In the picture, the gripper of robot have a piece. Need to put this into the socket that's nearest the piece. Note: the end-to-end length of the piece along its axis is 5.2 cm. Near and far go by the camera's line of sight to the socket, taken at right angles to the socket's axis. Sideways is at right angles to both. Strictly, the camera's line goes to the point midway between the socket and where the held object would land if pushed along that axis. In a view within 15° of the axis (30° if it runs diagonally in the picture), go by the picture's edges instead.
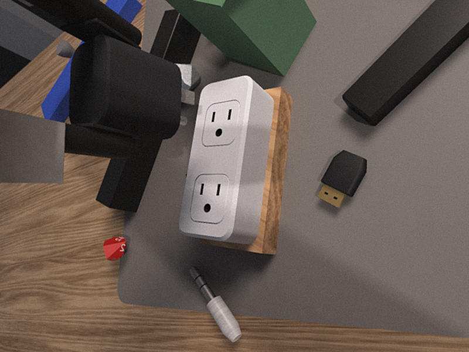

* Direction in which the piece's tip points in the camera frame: [0.62, 0.04, 0.78]
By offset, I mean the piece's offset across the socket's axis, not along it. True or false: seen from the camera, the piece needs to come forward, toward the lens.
False
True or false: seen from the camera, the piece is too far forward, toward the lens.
True
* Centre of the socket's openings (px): (220, 123)
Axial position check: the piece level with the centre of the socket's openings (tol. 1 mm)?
No
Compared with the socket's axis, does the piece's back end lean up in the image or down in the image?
Down
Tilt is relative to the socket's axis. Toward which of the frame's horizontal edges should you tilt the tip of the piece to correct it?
Toward the bottom edge
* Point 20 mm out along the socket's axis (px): (198, 110)
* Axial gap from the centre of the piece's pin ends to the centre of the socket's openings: 32 mm
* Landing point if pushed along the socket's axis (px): (221, 131)
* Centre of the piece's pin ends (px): (185, 110)
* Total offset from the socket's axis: 5 mm
